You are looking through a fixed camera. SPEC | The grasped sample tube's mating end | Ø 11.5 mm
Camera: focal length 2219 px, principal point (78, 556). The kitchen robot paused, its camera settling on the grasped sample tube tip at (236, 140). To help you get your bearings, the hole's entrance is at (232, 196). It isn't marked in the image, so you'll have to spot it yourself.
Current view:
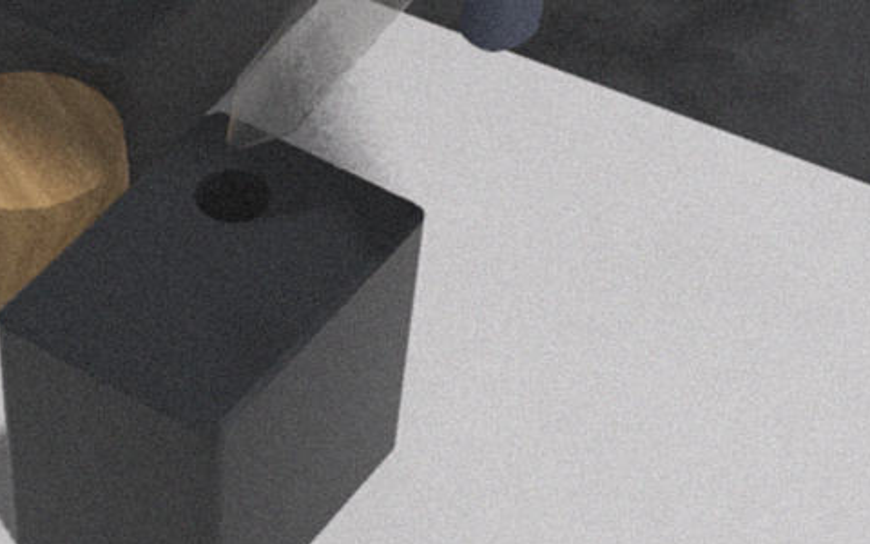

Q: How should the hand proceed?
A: Tilt the grasped sample tube's back end 26.4° to the left and 10.5° away from the viewer, pivoting on its lower end. Shift the grasped sample tube 6.7 mm away from the viewer. Then slide it straight in.

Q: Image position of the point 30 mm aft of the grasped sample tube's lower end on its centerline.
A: (337, 21)

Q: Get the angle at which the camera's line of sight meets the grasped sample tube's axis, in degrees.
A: 45.0°

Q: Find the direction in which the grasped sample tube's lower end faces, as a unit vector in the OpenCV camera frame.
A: [-0.41, 0.39, 0.82]

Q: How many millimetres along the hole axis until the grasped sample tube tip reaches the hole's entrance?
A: 17.4 mm

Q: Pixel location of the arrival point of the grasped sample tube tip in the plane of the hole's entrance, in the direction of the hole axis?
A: (233, 226)
